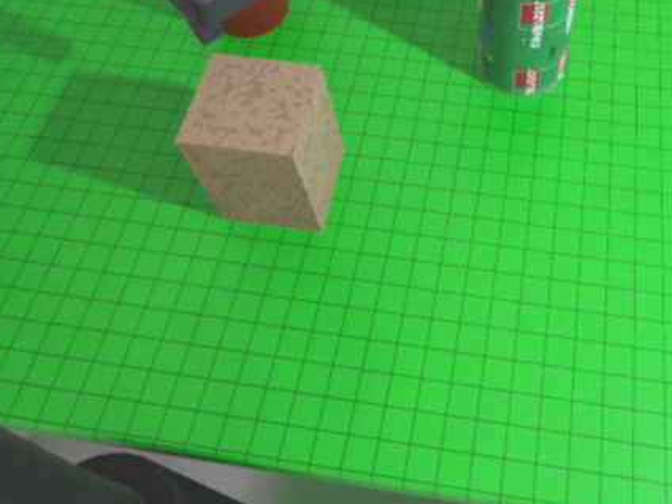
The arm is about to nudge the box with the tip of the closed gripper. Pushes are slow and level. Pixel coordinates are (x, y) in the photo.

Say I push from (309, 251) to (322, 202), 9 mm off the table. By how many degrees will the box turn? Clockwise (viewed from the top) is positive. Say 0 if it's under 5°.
-30
